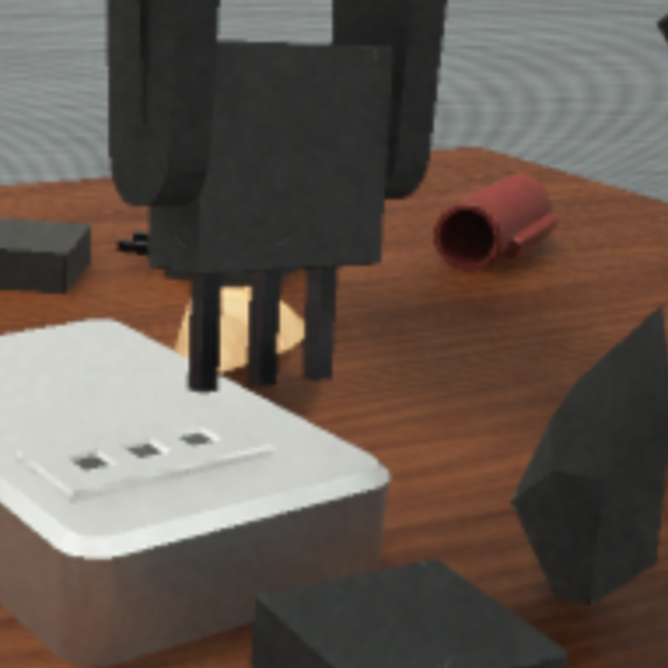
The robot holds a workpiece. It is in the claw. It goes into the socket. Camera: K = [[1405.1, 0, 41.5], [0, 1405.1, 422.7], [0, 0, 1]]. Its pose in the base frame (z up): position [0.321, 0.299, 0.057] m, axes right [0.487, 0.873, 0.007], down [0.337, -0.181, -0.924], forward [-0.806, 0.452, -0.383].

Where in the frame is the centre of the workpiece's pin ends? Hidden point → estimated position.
[261, 384]

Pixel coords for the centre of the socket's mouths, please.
[145, 448]

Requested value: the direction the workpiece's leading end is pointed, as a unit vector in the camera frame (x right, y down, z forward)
[-0.01, 0.98, 0.21]

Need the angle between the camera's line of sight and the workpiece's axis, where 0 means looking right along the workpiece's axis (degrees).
79

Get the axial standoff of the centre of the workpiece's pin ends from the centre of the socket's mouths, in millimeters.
15.7

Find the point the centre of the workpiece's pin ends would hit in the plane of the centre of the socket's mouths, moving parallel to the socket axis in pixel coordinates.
[252, 511]

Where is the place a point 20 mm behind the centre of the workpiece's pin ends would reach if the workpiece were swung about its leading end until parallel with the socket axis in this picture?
[273, 207]

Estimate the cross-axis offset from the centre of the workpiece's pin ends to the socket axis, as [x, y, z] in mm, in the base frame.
[-21.2, -0.9, 0.0]

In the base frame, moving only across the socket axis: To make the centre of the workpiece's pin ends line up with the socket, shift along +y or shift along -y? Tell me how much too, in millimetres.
0.9 mm -y

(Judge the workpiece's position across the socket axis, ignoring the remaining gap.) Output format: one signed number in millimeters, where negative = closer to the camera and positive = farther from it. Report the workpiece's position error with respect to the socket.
-16.6

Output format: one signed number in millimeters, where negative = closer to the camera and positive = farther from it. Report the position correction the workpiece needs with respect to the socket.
16.6

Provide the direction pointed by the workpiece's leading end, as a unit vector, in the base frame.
[0.15, -0.09, -0.98]

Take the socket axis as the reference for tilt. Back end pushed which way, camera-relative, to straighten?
Toward the camera.
